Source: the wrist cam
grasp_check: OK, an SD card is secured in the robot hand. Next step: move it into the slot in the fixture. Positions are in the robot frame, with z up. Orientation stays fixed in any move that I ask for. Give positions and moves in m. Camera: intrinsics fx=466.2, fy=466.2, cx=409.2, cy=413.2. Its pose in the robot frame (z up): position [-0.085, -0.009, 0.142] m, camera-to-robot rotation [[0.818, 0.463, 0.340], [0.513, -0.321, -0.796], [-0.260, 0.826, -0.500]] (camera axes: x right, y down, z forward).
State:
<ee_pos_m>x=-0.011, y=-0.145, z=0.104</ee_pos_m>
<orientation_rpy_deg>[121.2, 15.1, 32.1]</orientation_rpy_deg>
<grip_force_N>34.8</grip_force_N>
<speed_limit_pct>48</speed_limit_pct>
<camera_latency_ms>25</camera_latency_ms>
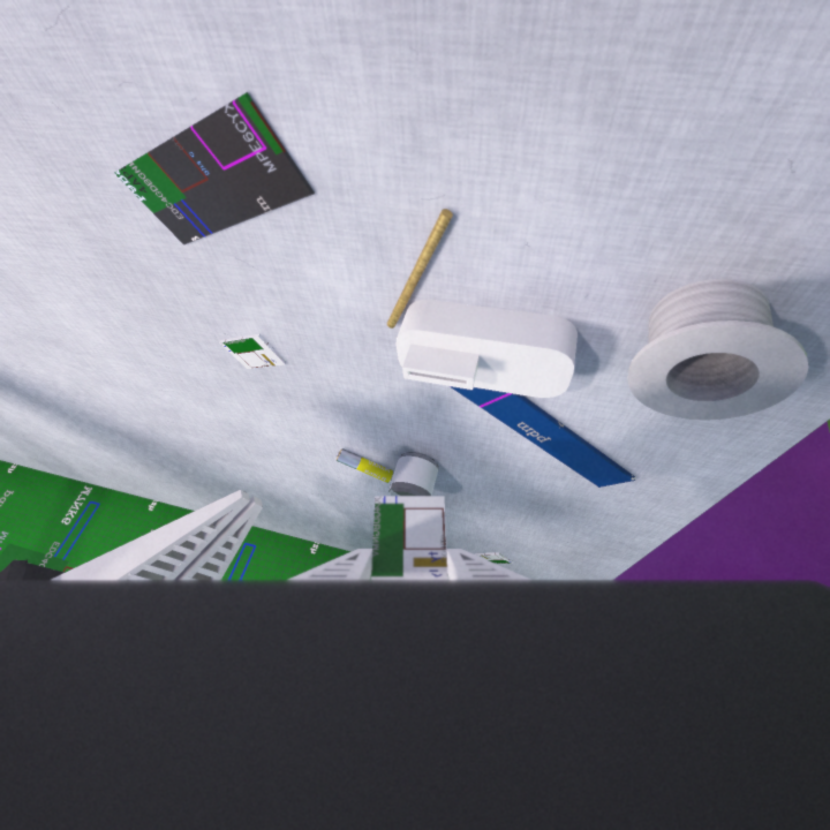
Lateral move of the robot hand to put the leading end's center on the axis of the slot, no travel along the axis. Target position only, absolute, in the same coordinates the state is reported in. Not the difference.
x=-0.011, y=-0.149, z=0.104
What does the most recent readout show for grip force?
34.8 N
